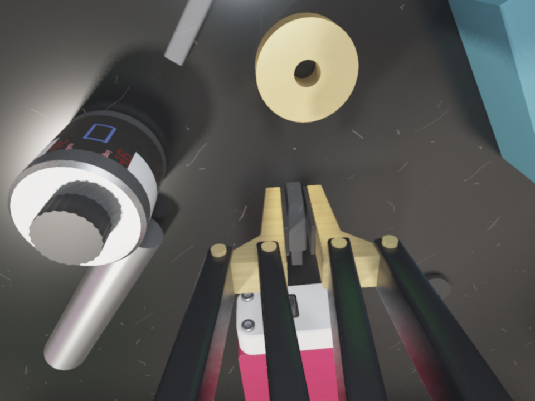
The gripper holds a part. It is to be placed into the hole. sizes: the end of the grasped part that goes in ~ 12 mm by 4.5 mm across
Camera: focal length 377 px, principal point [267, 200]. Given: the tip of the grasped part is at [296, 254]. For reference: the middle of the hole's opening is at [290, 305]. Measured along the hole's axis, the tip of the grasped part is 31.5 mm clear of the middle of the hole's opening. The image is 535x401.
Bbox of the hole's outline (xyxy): [283, 295, 297, 316]
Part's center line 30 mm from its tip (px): [294, 202]
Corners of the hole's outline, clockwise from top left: [283, 296], [294, 295], [297, 315], [286, 316]
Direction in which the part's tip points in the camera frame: [0.07, 0.77, 0.64]
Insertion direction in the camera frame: [0.06, 0.83, 0.56]
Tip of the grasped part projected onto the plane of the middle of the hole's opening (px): [297, 303]
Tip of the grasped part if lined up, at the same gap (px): [288, 257]
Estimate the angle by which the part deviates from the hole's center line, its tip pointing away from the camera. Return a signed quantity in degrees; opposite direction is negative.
6
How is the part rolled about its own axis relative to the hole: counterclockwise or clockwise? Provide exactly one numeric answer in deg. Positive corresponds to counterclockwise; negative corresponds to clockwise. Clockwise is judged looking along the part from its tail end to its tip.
-3
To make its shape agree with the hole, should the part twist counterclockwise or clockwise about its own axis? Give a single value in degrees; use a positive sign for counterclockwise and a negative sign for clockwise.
3
